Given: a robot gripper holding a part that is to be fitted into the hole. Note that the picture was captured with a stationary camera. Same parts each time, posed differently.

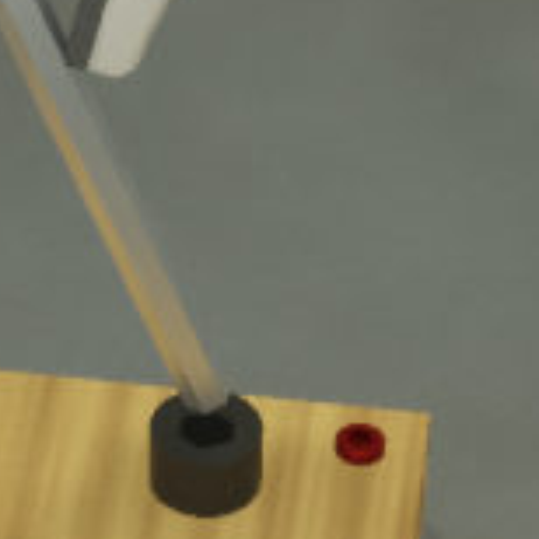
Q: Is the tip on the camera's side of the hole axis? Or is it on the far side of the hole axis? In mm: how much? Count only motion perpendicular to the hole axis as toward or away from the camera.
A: 1.8 mm to the far side
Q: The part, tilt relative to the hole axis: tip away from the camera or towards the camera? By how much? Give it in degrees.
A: 9.0° away

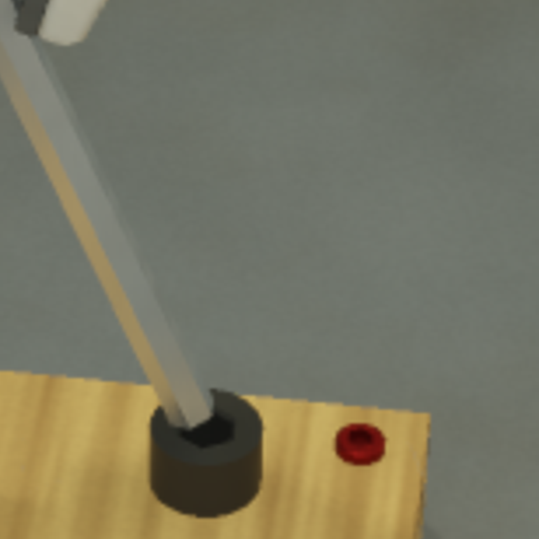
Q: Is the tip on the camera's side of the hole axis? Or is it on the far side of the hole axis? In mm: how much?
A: 0.6 mm to the far side
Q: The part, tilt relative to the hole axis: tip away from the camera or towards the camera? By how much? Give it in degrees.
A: 1.4° towards

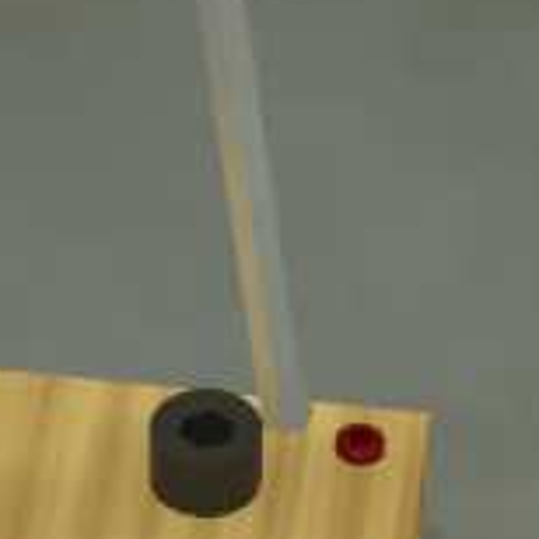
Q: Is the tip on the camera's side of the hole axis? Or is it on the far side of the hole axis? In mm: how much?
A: 2.6 mm to the camera's side
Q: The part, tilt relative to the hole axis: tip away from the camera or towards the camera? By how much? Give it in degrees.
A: 6.8° towards

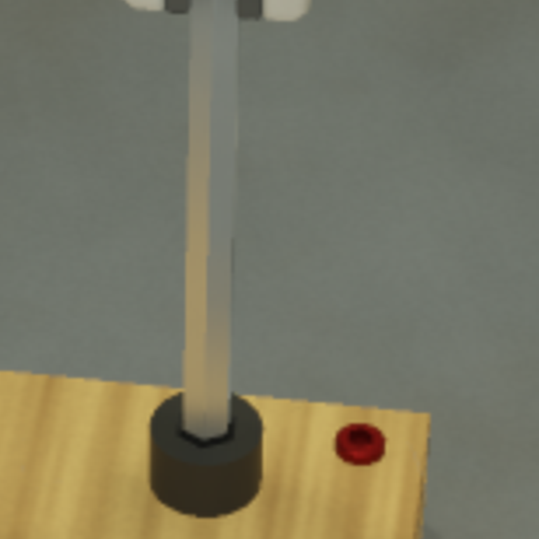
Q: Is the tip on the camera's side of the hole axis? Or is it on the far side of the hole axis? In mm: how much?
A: 0.0 mm
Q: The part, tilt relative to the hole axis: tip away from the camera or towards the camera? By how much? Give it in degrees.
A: 0.0°

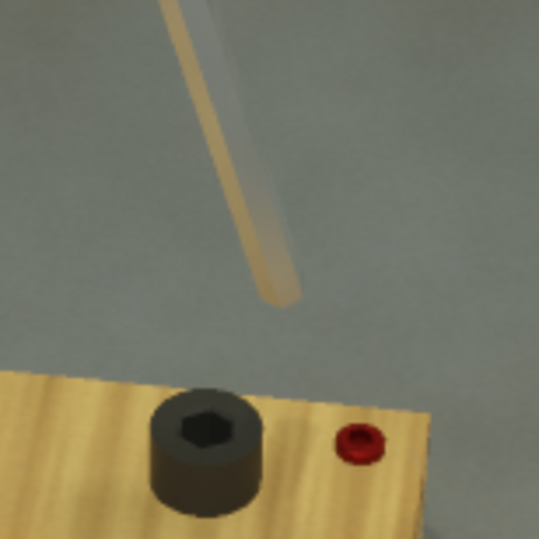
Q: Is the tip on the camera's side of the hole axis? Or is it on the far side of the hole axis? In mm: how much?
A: 8.7 mm to the far side
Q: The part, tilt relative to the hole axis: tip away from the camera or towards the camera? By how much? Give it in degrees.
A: 14.2° away

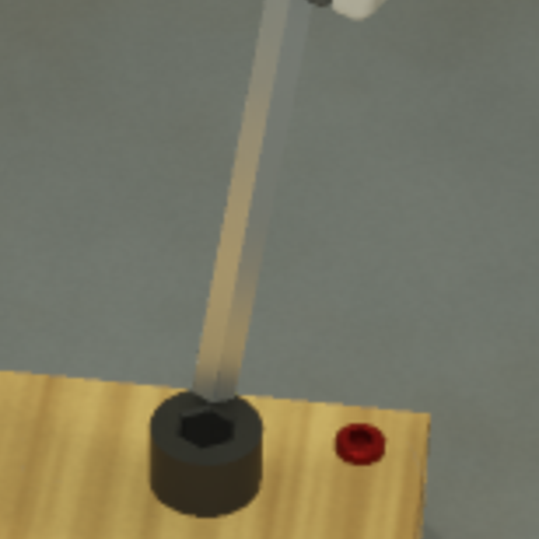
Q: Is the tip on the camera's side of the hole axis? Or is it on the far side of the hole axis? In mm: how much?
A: 4.0 mm to the far side
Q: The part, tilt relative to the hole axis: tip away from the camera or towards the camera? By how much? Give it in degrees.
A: 1.4° away
